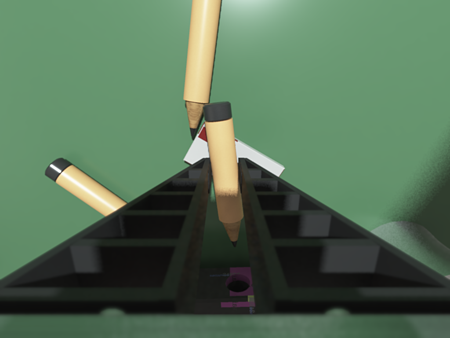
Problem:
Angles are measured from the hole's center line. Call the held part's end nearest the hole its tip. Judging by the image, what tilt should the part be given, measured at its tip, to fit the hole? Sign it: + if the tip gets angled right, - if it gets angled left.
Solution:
-4°

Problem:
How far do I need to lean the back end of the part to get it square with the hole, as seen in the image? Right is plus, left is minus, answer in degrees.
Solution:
4°
